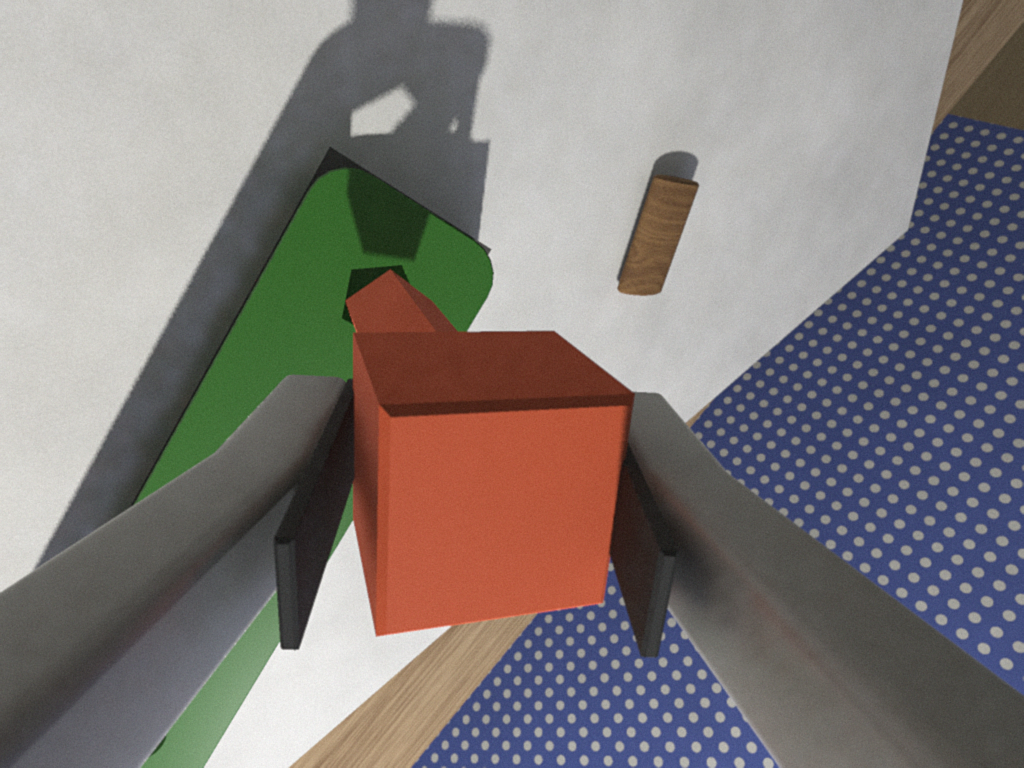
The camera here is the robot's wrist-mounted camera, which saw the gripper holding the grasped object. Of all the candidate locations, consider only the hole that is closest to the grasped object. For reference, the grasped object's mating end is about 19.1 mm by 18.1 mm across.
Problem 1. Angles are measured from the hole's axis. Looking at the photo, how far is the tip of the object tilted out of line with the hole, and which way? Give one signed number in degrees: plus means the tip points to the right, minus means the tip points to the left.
-4.1°
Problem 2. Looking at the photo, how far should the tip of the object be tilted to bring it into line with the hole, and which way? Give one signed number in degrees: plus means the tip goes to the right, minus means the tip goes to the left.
4.1°
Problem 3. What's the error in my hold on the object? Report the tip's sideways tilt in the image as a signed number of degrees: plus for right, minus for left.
-4.1°
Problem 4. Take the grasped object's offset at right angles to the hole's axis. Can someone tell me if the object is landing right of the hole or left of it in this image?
It's landing right of it.
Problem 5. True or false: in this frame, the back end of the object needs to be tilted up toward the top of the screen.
True
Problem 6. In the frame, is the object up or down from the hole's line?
It's down from the line in the frame.
